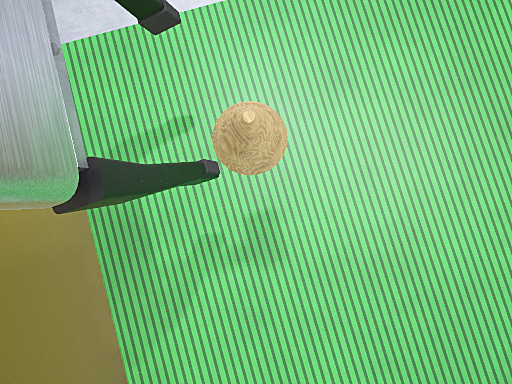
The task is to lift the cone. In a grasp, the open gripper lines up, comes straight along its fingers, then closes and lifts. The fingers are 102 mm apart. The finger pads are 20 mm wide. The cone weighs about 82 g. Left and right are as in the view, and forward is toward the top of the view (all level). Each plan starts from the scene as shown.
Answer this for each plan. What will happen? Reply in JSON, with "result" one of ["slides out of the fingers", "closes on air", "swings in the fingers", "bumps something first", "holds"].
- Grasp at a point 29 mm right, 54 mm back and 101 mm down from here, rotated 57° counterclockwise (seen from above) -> {"result": "closes on air"}
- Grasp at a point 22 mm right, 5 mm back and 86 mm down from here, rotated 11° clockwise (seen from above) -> {"result": "slides out of the fingers"}
